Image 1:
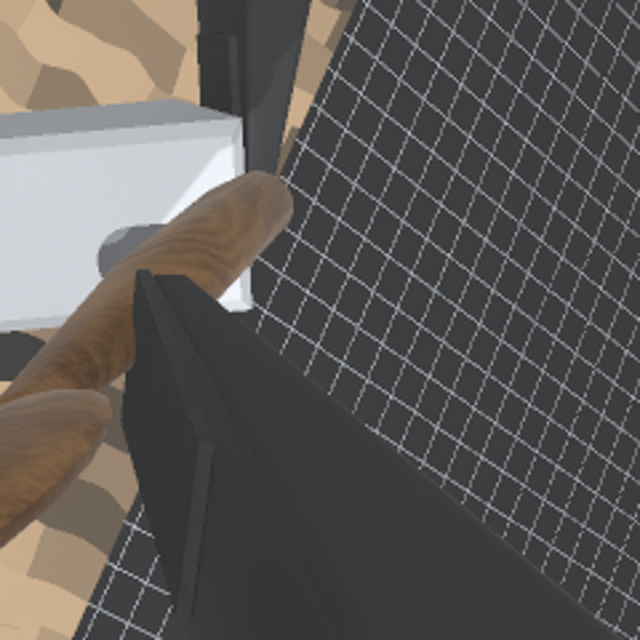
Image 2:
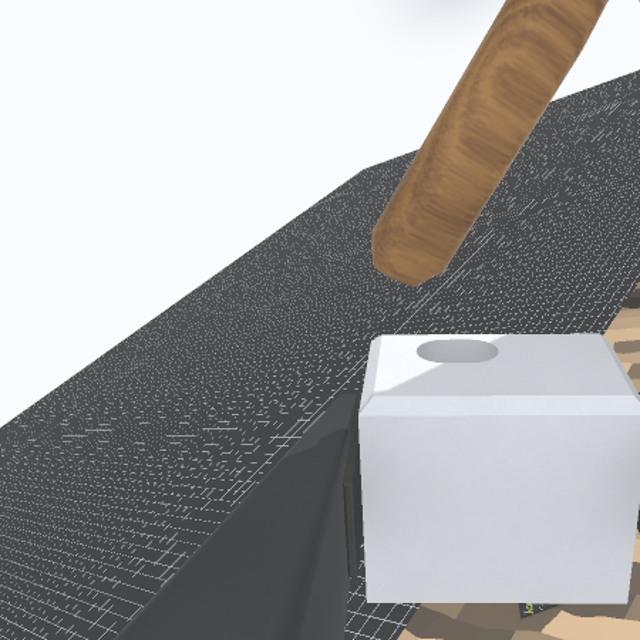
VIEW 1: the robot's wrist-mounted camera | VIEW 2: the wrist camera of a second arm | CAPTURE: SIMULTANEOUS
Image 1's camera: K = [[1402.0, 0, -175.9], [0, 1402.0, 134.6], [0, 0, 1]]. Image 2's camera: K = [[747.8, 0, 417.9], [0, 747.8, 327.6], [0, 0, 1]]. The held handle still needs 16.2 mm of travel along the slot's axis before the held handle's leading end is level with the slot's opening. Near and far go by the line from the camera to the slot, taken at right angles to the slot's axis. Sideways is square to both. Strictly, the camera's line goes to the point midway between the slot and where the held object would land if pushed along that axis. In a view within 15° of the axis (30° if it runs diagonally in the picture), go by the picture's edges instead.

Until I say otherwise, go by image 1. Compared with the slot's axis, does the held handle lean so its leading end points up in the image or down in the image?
Up

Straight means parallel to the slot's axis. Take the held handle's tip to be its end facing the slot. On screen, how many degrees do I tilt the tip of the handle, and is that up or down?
19°, down

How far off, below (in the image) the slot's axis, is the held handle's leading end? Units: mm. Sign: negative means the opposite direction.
-13

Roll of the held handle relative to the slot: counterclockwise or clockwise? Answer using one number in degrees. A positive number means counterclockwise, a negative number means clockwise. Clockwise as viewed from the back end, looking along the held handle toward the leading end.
26

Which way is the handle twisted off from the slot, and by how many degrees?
Counterclockwise, 26°

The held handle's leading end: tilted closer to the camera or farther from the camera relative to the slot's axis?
Farther

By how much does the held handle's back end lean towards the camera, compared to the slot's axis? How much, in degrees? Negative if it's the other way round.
25

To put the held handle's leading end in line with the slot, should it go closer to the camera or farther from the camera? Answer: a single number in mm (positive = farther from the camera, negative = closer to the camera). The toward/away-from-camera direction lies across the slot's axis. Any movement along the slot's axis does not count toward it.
-2

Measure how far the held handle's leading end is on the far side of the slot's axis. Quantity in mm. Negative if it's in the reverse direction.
2
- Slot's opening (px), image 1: (146, 258)
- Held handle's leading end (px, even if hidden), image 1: (250, 204)
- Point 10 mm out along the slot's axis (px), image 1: (165, 273)
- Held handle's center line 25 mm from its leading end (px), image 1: (197, 253)
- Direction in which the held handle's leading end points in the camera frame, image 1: [0.49, -0.17, 0.85]
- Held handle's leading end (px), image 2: (394, 274)
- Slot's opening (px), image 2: (457, 350)
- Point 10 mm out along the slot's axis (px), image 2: (458, 293)
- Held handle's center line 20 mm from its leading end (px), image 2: (468, 152)
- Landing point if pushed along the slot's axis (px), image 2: (396, 375)
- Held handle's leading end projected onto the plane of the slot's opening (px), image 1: (211, 186)
